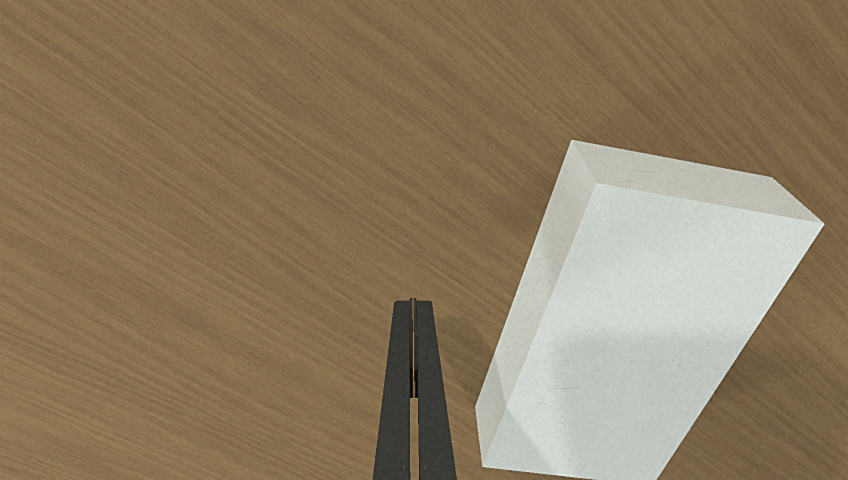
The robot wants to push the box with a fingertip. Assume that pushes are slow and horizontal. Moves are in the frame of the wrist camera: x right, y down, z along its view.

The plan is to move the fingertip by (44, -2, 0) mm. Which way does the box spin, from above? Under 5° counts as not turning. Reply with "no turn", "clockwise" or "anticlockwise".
clockwise
